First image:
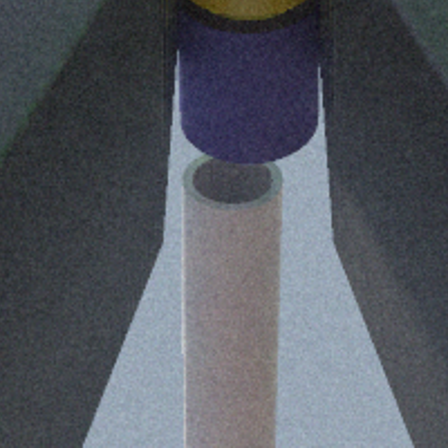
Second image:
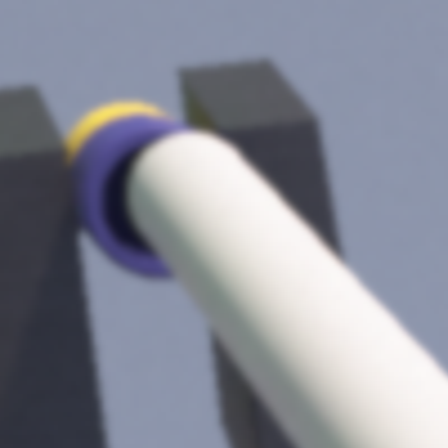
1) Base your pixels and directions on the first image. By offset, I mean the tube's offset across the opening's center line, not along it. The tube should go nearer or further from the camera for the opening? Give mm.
Nearer, 1.0 mm.
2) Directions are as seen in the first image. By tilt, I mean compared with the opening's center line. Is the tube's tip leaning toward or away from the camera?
It's leaning away from the camera.
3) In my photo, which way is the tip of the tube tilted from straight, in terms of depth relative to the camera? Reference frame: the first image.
Away from the camera
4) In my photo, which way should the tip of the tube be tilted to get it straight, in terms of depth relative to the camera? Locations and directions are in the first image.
Toward the camera
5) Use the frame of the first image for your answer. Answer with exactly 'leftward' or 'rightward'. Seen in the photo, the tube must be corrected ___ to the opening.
rightward
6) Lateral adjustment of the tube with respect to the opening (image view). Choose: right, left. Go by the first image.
Right
